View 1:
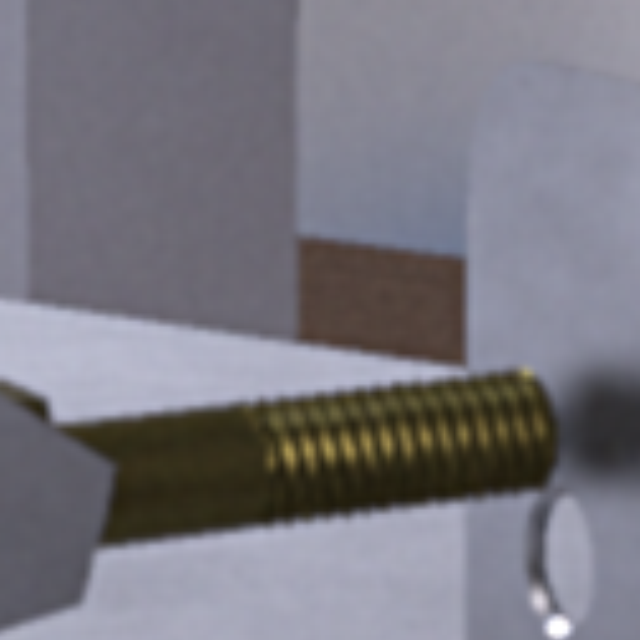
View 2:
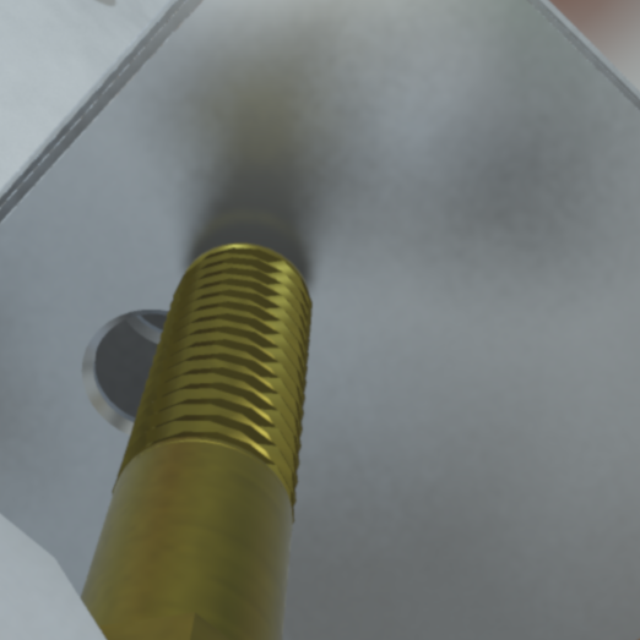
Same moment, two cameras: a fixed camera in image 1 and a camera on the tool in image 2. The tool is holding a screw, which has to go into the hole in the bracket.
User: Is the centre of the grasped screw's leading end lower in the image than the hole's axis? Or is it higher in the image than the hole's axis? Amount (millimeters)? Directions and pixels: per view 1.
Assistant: higher, 12.3 mm
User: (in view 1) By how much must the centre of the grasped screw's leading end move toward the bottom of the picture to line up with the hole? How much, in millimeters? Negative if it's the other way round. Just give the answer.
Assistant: 12.3
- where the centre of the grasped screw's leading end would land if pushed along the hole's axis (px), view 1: (558, 428)
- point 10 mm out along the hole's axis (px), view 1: (461, 568)
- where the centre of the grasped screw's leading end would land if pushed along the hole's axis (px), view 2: (245, 288)
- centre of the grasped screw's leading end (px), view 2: (243, 301)
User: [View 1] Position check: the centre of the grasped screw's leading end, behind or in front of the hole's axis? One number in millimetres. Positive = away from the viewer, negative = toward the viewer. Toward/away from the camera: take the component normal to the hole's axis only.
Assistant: -2.2
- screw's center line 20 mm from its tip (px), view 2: (217, 433)
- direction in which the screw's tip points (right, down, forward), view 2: [0.17, -0.45, 0.88]
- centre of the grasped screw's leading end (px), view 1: (533, 430)
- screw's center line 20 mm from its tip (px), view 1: (335, 454)
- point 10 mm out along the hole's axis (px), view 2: (140, 434)
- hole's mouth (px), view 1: (558, 560)
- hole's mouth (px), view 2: (156, 377)
